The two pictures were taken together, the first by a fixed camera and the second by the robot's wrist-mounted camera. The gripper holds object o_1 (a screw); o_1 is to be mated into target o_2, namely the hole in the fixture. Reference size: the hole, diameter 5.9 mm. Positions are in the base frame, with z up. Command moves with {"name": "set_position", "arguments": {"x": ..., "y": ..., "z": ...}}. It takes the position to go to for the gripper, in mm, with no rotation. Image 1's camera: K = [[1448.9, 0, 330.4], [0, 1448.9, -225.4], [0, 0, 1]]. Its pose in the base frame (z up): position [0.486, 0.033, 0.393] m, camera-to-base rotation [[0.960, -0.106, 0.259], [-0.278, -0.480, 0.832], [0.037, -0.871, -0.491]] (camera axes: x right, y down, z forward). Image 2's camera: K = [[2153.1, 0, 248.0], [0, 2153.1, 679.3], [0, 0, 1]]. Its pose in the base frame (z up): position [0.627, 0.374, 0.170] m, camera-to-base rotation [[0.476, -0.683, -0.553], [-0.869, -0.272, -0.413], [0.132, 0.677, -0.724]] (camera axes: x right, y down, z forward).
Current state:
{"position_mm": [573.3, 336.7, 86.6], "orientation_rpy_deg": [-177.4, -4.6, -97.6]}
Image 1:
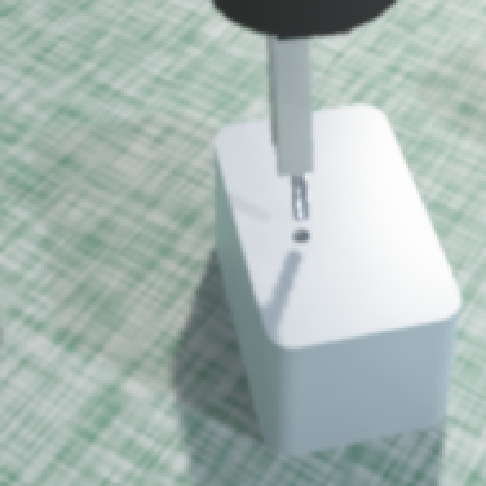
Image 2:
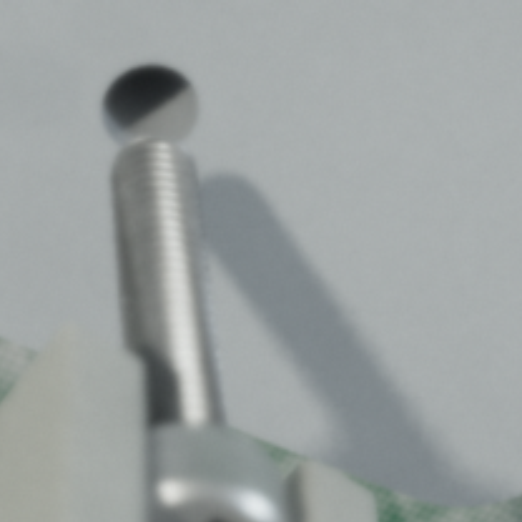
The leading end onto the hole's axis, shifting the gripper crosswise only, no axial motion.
{"name": "set_position", "arguments": {"x": 573.3, "y": 336.0, "z": 86.6}}
